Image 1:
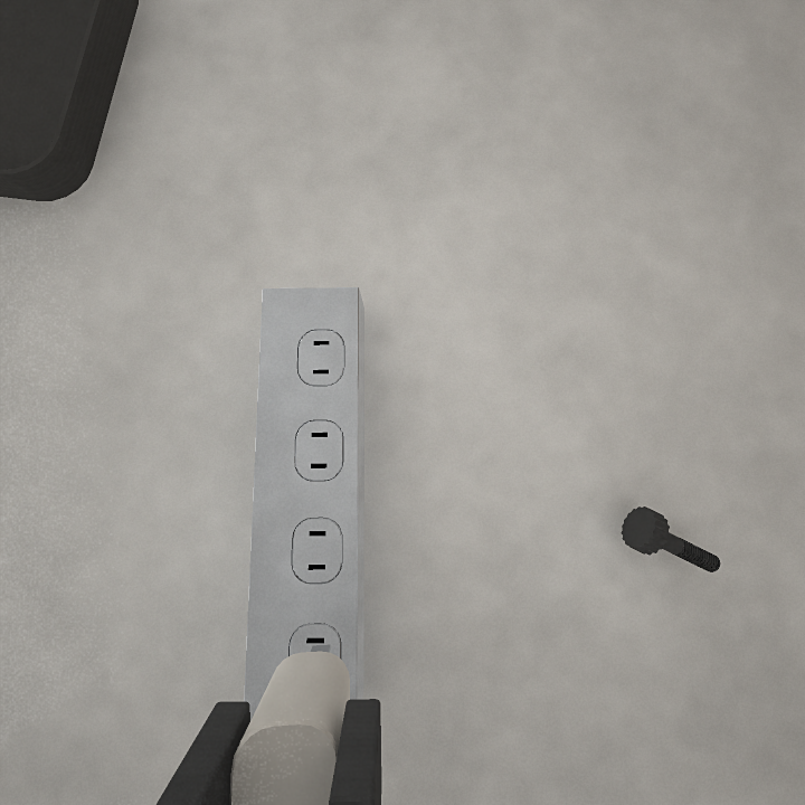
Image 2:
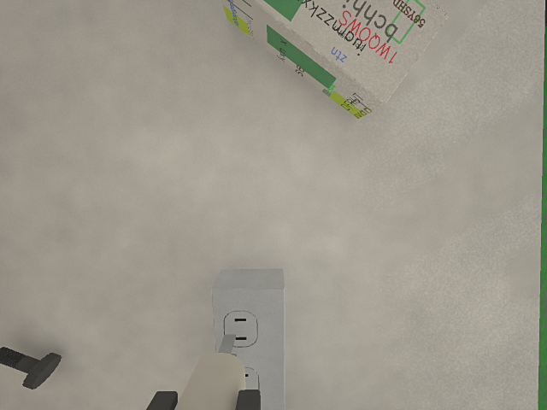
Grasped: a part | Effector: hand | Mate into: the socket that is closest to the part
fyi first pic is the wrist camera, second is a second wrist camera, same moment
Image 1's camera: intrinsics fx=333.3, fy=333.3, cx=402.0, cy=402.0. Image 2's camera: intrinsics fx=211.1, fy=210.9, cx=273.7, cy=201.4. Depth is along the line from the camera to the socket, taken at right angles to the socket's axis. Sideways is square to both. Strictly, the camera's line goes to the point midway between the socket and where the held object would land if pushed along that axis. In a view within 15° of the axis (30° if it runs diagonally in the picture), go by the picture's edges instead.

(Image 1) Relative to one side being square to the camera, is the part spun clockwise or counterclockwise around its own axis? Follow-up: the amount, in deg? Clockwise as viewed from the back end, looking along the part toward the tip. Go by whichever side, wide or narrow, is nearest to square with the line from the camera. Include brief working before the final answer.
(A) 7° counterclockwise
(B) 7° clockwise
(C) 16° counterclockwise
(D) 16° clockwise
Across its tip, its midline runs from (312, 666) to (330, 665)
Square to the camera, that would run from (312, 664) to (329, 668)
So it's rolled about 16° counterclockwise
Answer: C
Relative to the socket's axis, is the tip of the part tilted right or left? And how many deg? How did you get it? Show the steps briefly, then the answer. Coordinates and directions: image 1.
Tip at (321, 666)
30 mm back along its center line: (301, 737)
If it were straight, that would be at (294, 739)
The difference has a component of 5.8 px right
At about 3.75 px/mm, that's 5.8 / 3.75 = 1.5 mm
Its back end leans asin(1.5 / 30) = 3° that way, so its tip points left
Answer: 3° left
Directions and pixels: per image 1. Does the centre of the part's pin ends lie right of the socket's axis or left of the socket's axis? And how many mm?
3.1 mm right
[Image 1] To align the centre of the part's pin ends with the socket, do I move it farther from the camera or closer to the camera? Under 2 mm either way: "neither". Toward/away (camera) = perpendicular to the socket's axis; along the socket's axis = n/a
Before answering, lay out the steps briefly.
Image 1: tip at (321, 666), socket at (315, 658)
Image 2: tip at (230, 344), socket at (240, 329)
Let g be the gap along the axis, d the offset away from image 1's camera, and s the offset to the right in image 1
s ≈ 3.1 mm
In image 1 it looks 1.2 mm out along the axis: 0.53 g + 0.85 d - 0.02 s = 1.2
In image 2 it looks 8.0 mm out along the axis: 0.67 g - 0.73 d - 0.13 s = 8.0
Solving: g = 8.4 mm, d = -3.8 mm
Answer: farther
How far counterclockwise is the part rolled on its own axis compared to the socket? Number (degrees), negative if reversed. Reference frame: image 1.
0
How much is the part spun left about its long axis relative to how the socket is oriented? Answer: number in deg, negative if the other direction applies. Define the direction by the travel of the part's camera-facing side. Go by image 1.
0
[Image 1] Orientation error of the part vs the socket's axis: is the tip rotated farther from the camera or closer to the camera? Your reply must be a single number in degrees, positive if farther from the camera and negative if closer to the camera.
2
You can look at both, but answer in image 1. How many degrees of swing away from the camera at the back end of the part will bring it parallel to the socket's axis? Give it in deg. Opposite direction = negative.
2
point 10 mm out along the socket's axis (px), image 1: (307, 676)
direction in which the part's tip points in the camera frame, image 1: [-0.07, 0.15, 0.99]
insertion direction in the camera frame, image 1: [0.00, 0.13, 0.99]
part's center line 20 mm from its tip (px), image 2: (220, 381)
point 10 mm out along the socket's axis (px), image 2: (238, 343)
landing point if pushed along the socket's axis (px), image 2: (233, 332)
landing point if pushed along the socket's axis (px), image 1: (326, 651)
